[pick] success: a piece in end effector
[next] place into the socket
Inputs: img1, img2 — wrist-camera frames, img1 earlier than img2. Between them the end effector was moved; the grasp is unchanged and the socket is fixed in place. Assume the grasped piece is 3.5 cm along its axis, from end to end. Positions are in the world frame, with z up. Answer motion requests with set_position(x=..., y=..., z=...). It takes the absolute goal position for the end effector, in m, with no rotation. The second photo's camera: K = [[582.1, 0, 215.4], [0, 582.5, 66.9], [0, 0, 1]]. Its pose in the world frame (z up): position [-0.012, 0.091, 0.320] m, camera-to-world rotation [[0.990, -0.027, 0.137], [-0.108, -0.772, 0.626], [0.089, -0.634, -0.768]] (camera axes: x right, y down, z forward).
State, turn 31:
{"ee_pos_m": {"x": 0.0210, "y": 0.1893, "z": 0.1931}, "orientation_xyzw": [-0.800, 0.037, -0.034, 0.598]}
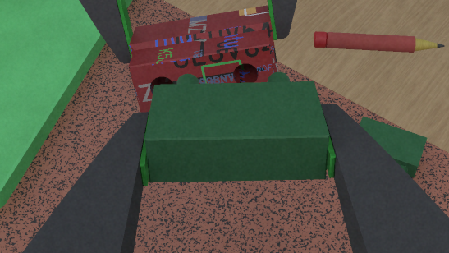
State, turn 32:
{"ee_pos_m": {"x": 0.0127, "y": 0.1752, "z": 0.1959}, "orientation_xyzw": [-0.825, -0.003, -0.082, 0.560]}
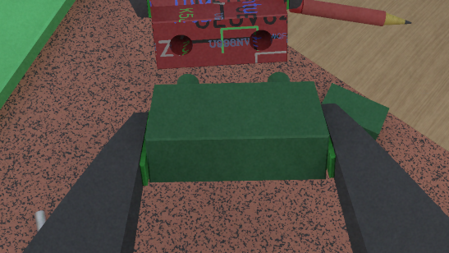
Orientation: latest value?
[-0.825, -0.003, -0.082, 0.560]
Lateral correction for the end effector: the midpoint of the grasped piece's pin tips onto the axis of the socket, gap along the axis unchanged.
set_position(x=0.0102, y=0.1753, z=0.1954)
